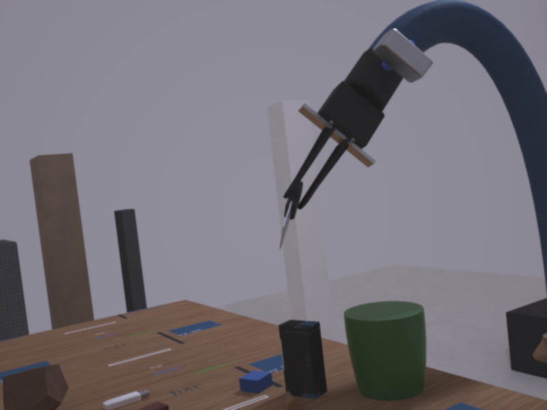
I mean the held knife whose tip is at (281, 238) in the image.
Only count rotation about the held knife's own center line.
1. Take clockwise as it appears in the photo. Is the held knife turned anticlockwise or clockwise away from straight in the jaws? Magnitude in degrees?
30° anticlockwise

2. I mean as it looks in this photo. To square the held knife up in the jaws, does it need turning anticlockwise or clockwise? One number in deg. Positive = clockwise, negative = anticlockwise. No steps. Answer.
30
